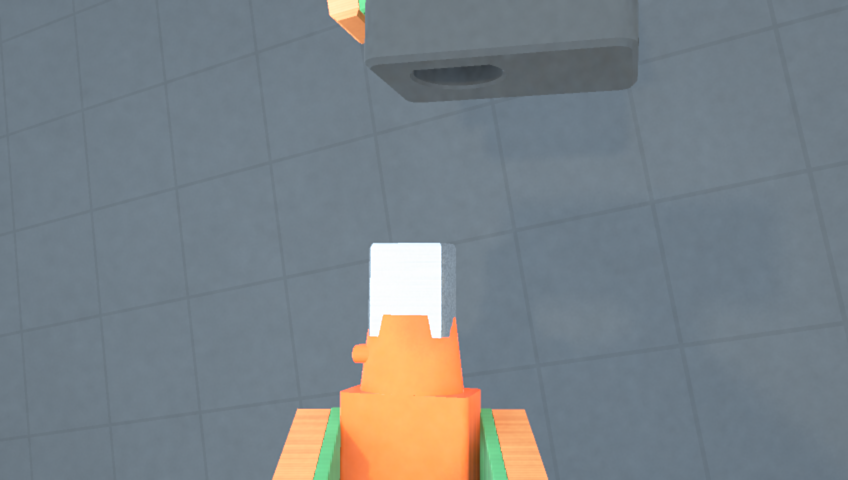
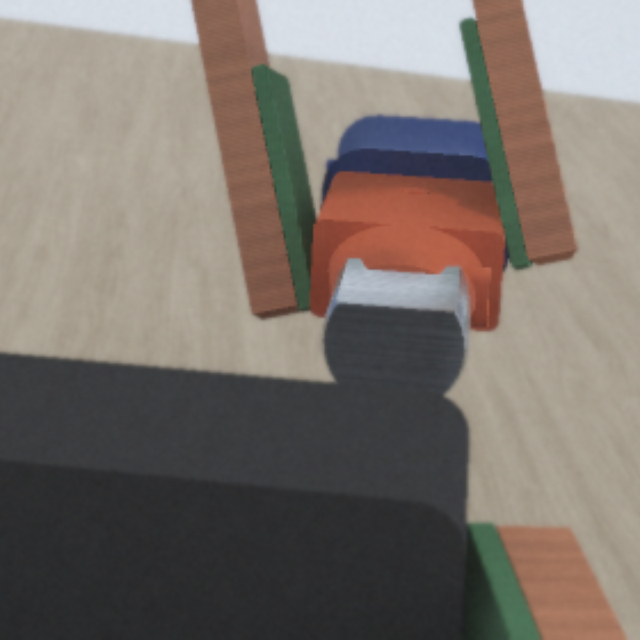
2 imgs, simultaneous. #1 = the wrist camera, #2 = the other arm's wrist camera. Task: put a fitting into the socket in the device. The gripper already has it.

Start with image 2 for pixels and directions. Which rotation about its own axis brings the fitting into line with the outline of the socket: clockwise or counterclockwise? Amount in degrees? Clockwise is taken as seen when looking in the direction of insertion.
0°
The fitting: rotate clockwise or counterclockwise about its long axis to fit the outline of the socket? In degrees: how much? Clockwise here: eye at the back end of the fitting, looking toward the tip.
0°
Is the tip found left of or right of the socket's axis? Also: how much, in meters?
Right, 0.0051 m
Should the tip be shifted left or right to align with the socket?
Left
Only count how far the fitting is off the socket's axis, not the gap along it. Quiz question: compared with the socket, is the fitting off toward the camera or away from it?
Toward it
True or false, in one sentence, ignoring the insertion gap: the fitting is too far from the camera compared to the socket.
False, it is not too far from the camera.
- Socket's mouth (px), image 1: (458, 76)
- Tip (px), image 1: (412, 244)
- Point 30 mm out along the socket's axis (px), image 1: (457, 284)
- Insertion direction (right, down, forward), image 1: [0.01, -1.00, 0.07]
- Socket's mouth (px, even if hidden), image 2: (288, 497)
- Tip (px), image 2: (393, 345)
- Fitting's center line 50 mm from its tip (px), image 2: (419, 198)
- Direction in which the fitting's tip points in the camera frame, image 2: [-0.14, 0.17, -0.97]
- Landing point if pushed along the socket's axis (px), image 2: (373, 463)
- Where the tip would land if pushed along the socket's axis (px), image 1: (414, 73)
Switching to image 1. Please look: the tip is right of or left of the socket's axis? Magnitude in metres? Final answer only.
Left, 0.0063 m
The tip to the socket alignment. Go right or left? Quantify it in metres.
Right, 0.0063 m
